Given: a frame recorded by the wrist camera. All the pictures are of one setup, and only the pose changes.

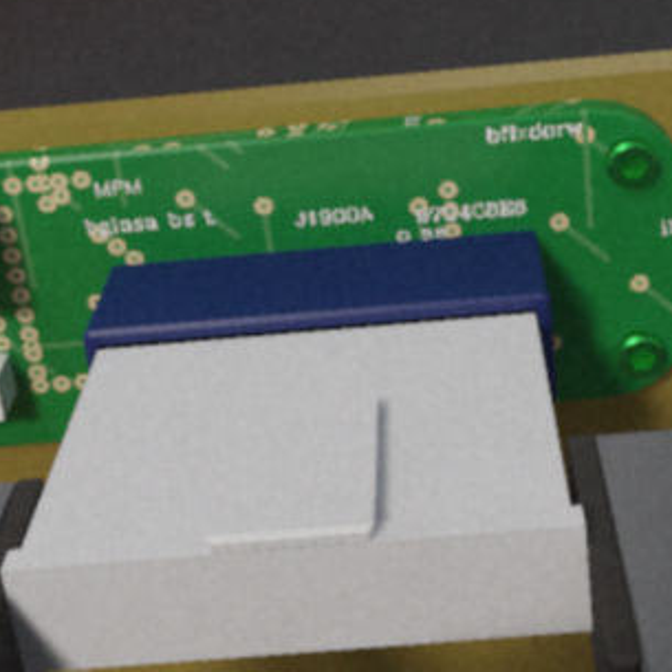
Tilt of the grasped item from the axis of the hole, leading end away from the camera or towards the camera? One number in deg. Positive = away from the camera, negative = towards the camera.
0
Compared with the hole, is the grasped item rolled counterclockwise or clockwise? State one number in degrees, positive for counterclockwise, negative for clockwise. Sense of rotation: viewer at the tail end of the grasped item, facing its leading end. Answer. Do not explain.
0
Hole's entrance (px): (321, 370)
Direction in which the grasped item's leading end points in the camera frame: [0.01, -0.32, 0.95]

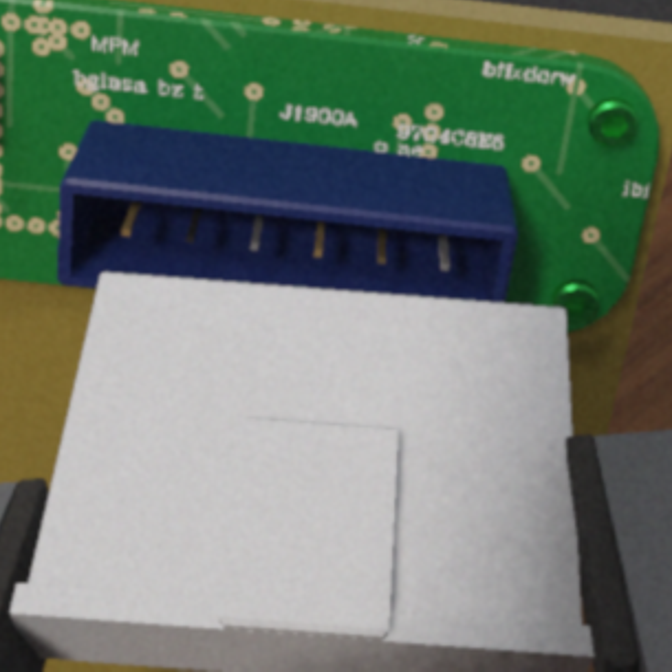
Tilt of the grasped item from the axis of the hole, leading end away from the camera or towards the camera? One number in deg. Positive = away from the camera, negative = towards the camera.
-24
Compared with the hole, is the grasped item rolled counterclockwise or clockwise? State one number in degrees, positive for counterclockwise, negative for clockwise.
3
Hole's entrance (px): (285, 258)
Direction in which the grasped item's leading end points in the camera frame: [0.05, -0.72, 0.69]

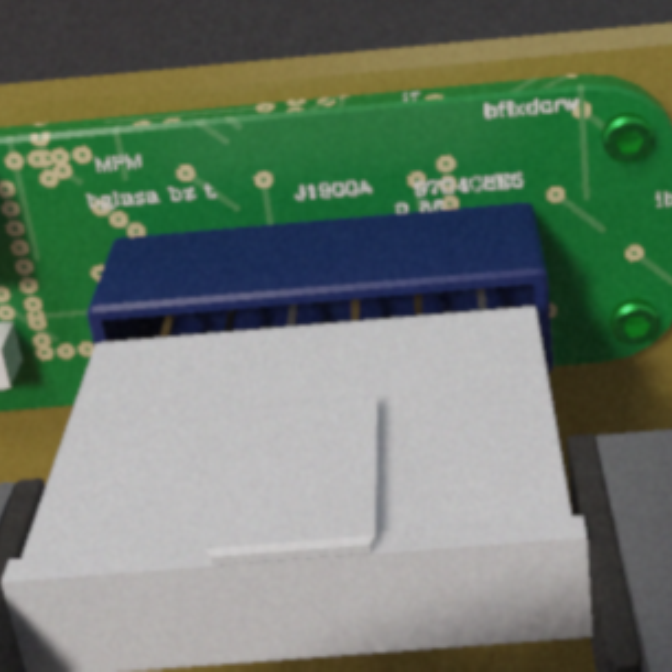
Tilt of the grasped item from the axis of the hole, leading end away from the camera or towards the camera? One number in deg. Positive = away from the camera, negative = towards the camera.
0
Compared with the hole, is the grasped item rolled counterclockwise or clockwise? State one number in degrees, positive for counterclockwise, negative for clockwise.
0
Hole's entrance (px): (321, 343)
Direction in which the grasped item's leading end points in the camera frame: [0.00, -0.37, 0.93]

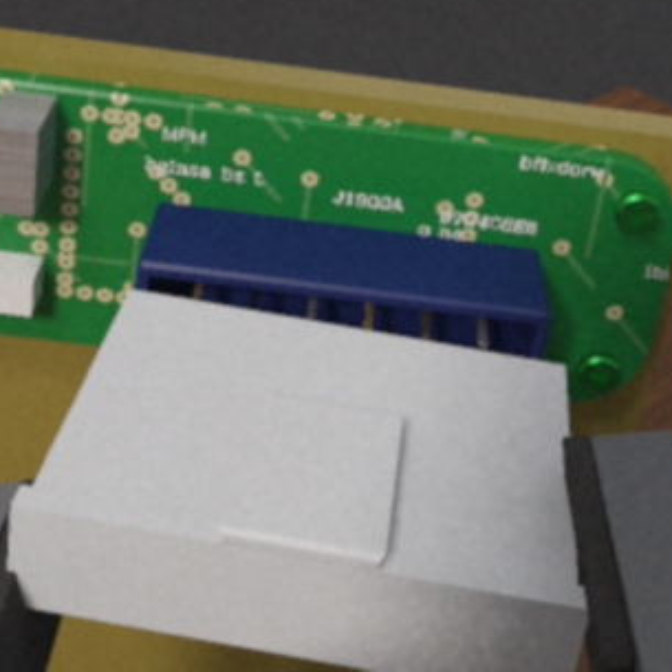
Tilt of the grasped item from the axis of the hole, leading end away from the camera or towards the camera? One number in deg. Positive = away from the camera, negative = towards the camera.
0
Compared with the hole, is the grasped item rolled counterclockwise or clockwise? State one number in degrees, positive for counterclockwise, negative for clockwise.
0
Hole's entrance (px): (339, 336)
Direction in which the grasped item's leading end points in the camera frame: [0.09, -0.36, 0.93]

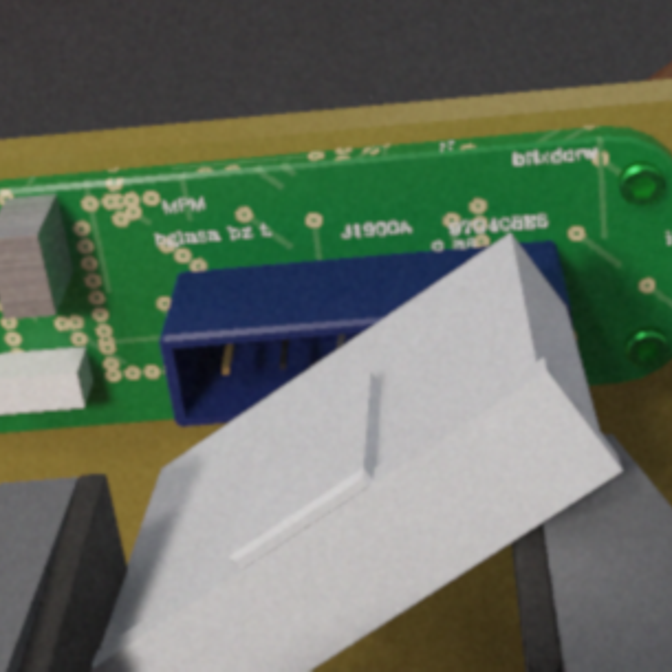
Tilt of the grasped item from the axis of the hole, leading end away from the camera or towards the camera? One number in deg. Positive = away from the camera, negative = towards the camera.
11
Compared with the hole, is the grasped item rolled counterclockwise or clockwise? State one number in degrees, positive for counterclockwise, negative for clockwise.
30
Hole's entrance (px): (368, 368)
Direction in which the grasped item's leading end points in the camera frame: [0.02, -0.19, 0.98]

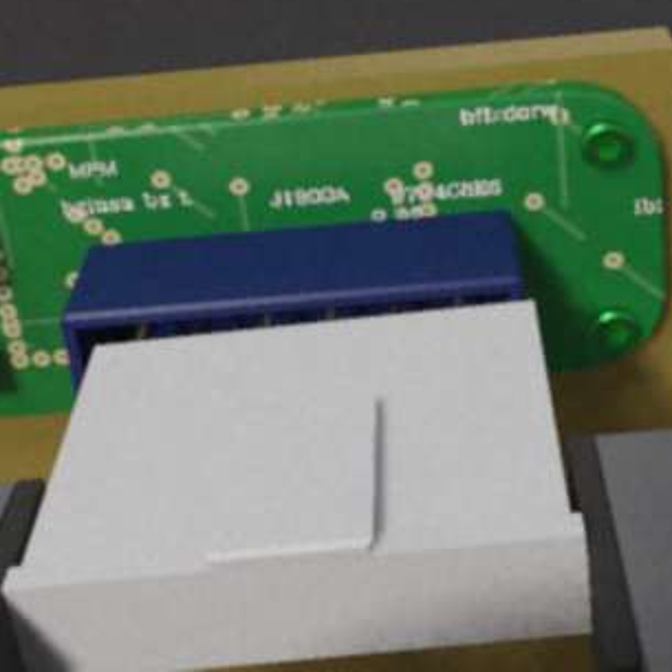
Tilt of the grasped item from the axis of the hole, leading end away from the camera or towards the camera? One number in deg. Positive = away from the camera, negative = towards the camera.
-1
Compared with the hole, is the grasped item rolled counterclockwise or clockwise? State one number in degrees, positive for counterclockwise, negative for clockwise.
1
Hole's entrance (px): (296, 351)
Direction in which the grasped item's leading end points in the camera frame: [0.00, -0.38, 0.92]

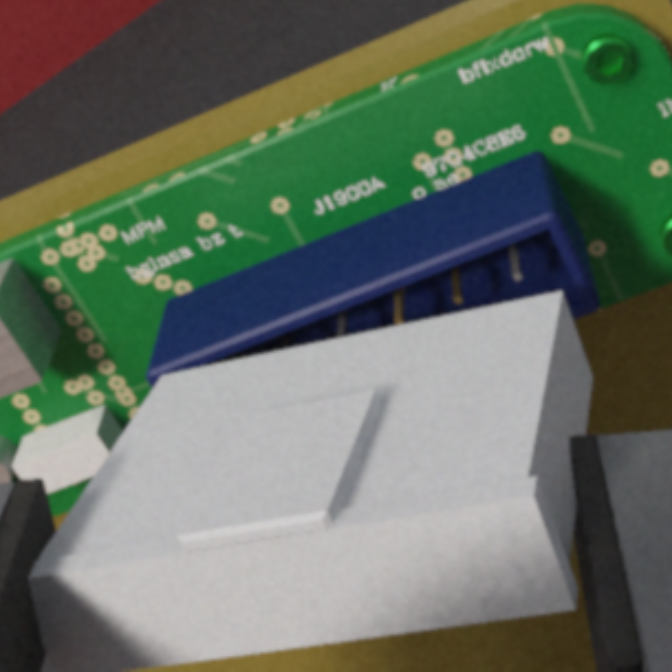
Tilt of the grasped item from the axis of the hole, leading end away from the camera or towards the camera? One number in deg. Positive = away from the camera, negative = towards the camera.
4
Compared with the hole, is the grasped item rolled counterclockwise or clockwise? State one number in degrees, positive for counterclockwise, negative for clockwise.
-4
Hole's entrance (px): (370, 344)
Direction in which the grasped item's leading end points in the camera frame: [0.22, -0.30, 0.93]

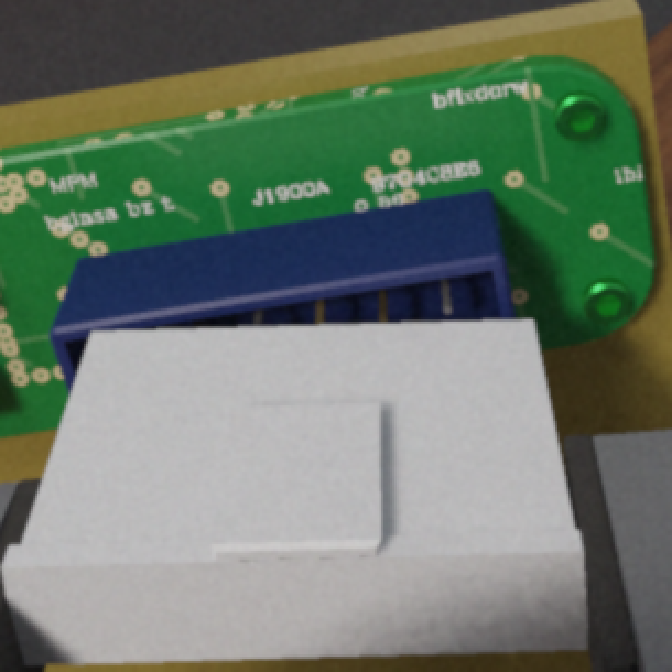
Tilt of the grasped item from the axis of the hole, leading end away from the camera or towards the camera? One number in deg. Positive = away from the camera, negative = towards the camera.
0
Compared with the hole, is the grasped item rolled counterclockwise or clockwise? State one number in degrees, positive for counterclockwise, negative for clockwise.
-9
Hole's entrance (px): (286, 346)
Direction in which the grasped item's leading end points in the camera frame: [-0.01, -0.37, 0.93]
